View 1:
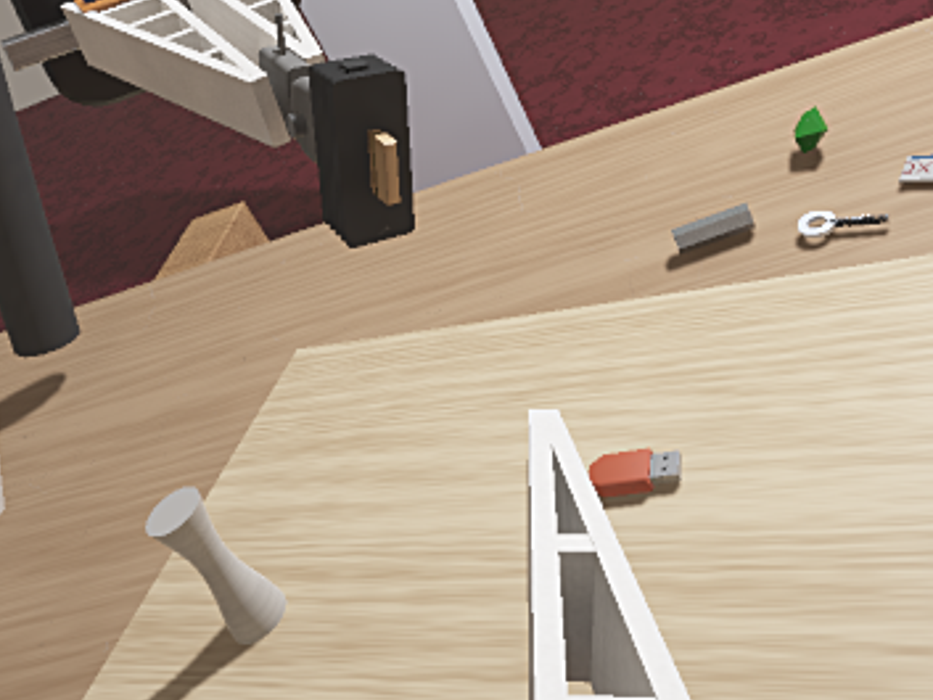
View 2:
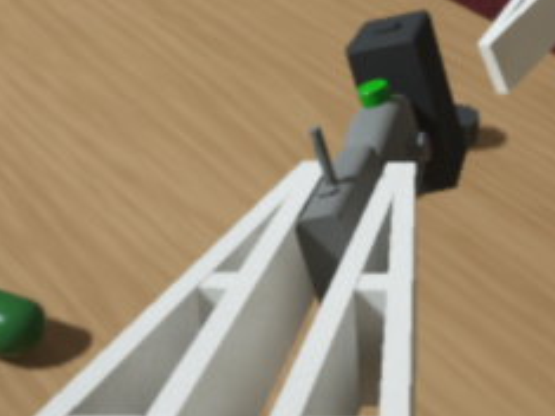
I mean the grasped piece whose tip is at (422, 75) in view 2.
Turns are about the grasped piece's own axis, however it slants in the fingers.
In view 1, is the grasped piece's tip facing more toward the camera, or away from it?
Toward
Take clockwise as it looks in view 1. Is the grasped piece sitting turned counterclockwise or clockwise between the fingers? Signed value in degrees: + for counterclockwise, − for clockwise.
-13
